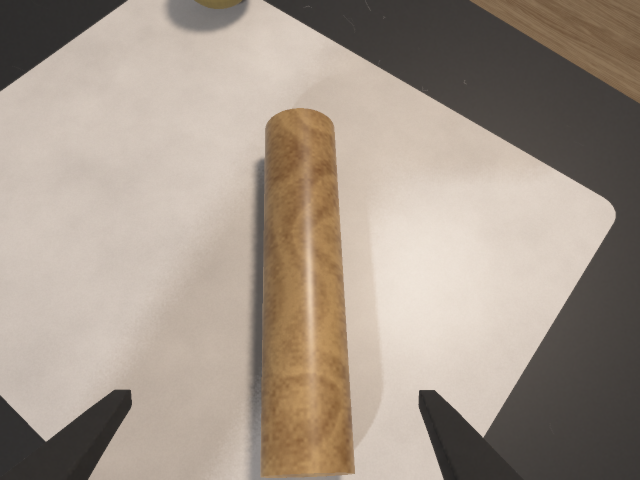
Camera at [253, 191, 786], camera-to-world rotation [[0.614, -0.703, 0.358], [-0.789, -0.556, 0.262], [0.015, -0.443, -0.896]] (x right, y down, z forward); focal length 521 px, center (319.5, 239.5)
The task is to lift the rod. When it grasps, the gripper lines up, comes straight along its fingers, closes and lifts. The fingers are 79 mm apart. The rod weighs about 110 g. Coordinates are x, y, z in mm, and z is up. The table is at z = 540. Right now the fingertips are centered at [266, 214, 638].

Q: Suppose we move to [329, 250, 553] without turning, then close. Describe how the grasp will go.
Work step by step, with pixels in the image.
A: Open fingertips: [231, 273] and [394, 274]
Their height above the table: 13 mm
Way in: clear.
The fingers overlap it by 34 mm from their tips.
Width at the pads: 37 mm
Once gripped, the pads press on it head-on.
Weight: about 110 g
Center of mass: [303, 276]
The pads can hold that.
Answer: It's held firmly, and lifts cleanly.
